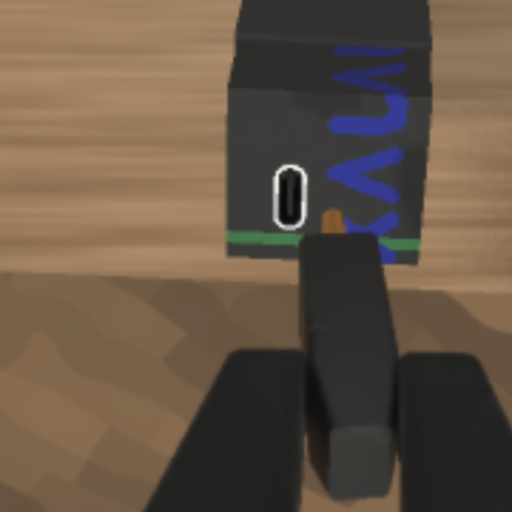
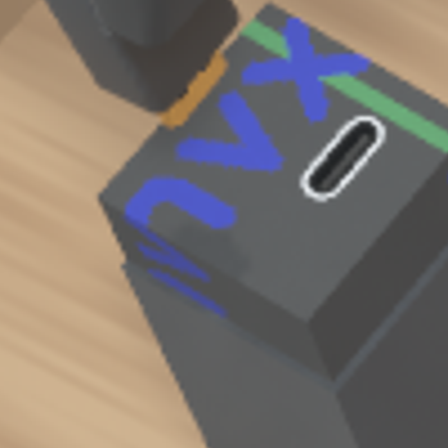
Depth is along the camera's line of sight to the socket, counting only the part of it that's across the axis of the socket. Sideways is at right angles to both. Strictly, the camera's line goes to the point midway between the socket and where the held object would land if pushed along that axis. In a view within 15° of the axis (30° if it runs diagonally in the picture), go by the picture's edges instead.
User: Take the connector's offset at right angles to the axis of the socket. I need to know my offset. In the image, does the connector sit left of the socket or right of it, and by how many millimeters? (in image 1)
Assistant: Right of it, 5.4 mm

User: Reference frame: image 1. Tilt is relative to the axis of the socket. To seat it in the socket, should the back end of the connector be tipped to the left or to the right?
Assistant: left

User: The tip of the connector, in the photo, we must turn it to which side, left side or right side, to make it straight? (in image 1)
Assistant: right

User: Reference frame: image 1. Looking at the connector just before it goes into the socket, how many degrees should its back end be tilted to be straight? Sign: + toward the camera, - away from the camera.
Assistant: -2°

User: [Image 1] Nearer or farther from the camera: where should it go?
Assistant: farther
